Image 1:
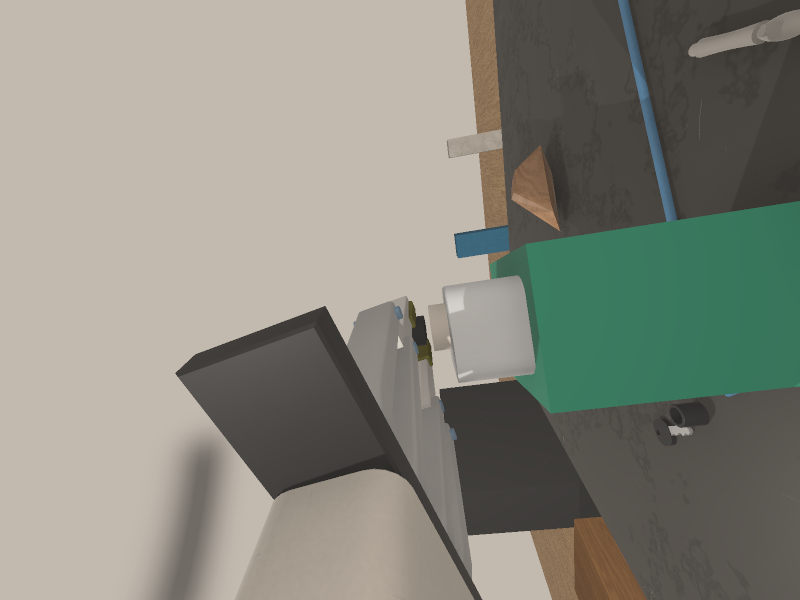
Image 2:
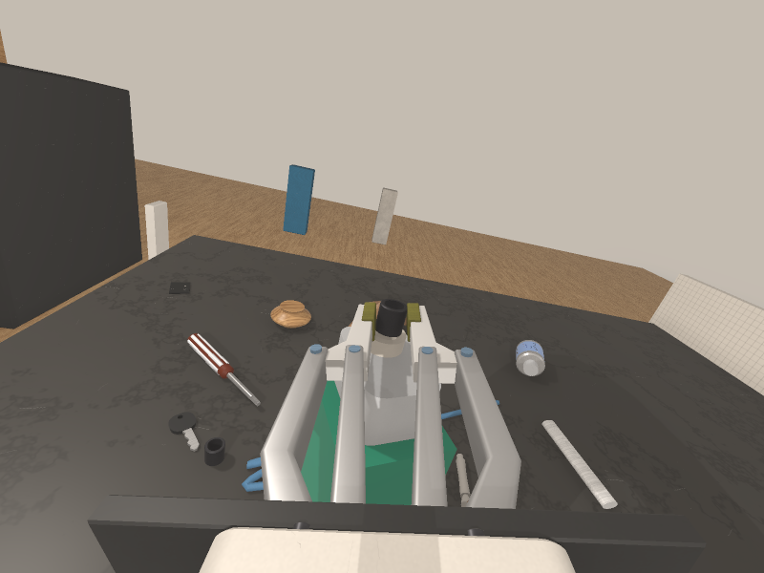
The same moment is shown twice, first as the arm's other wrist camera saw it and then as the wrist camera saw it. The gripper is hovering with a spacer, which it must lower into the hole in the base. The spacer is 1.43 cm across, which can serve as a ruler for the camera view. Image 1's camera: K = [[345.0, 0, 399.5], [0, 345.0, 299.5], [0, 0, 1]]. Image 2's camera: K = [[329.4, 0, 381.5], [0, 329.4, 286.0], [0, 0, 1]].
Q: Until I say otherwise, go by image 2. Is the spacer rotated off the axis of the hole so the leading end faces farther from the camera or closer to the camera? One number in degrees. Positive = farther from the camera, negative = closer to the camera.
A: -3

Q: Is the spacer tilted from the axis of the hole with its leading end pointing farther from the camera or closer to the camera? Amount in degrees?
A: closer, 3 degrees

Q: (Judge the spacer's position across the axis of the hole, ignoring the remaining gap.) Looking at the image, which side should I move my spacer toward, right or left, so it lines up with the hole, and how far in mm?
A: Left, 1.1 mm

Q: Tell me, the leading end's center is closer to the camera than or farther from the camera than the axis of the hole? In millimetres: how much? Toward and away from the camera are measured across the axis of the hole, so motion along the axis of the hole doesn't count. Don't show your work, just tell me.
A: closer, 2.5 mm

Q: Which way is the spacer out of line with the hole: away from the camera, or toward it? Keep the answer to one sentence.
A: It is out of line toward the camera.

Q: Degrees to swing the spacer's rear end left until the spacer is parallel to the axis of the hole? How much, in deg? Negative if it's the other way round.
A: -1
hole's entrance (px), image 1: (431, 328)
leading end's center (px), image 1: (425, 330)
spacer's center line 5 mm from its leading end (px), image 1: (414, 331)
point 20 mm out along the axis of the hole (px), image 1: (390, 333)
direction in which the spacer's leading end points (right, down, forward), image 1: [0.98, -0.13, -0.15]
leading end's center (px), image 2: (388, 329)
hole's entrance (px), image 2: (385, 331)
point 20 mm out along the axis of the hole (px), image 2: (394, 298)
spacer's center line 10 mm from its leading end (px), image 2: (392, 312)
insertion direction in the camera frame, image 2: [-0.22, 0.89, 0.40]
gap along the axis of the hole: 2.9 mm
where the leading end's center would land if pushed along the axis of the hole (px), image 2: (386, 334)
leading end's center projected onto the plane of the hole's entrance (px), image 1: (431, 329)
